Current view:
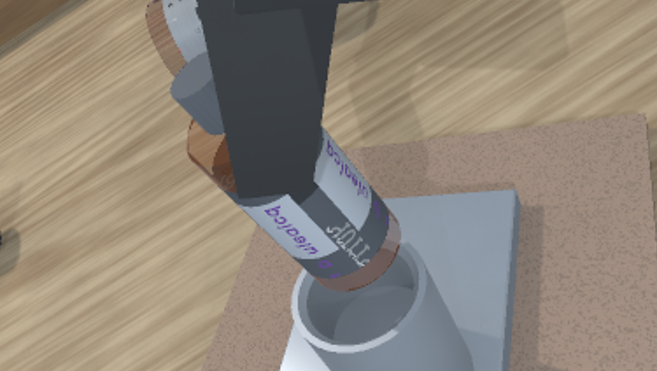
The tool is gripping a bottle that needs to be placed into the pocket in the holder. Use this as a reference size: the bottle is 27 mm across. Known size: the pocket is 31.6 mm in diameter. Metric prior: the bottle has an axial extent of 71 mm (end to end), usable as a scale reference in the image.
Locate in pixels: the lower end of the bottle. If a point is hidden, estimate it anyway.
[357, 250]
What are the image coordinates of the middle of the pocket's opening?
[355, 288]
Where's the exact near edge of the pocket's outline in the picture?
[380, 329]
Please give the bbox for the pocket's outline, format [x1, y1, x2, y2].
[304, 242, 411, 338]
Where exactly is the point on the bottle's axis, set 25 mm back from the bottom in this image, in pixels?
[310, 198]
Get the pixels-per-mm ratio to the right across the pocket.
3.6
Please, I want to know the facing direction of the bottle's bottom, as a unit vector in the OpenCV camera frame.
[0.57, 0.58, 0.57]
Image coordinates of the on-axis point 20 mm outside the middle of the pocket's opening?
[328, 245]
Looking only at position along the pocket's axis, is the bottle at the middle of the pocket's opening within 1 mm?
No
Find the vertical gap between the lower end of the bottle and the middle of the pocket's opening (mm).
10
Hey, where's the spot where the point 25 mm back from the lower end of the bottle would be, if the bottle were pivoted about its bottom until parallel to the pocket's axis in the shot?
[321, 190]
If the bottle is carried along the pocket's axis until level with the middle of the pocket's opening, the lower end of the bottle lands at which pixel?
[371, 272]
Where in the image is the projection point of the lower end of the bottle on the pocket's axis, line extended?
[341, 266]
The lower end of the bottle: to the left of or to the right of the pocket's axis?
Right
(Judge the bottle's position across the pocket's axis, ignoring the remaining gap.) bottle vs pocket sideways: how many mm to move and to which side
6 mm, left
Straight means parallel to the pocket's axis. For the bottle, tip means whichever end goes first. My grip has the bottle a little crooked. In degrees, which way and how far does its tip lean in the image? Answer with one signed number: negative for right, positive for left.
-8°
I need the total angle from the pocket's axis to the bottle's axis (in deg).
8
